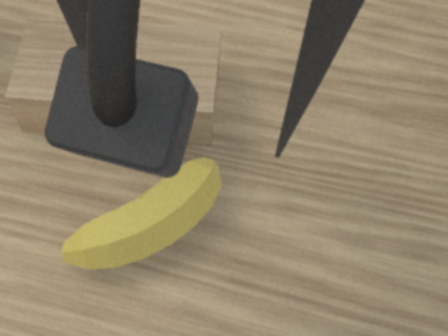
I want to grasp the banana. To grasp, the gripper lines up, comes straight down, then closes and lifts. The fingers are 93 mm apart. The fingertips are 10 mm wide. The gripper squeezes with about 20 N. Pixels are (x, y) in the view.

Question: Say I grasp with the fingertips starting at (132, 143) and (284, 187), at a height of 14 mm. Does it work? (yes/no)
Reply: no
